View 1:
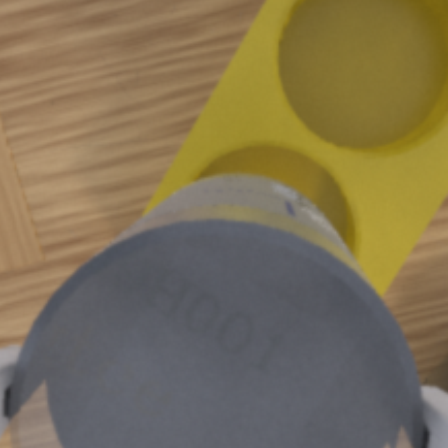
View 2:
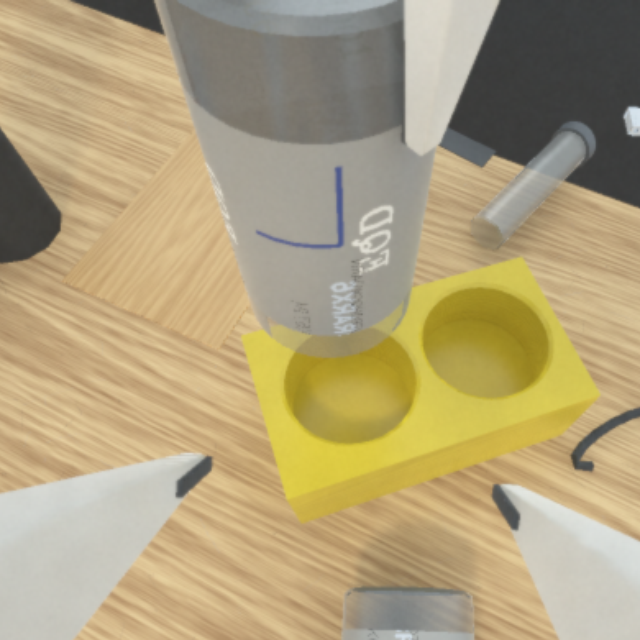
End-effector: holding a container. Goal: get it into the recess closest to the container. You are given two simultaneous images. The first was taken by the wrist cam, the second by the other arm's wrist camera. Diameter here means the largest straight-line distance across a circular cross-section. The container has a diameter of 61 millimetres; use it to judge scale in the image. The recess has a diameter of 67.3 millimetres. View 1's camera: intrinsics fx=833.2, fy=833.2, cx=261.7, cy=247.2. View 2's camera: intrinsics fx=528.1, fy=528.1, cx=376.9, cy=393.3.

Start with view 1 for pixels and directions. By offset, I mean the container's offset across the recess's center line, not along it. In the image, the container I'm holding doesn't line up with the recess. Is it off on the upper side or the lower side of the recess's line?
lower

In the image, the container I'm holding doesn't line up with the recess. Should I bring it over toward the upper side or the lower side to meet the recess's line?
upper

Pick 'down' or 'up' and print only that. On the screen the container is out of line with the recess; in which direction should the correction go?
up

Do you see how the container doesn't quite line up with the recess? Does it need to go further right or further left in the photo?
It needs to go further right.
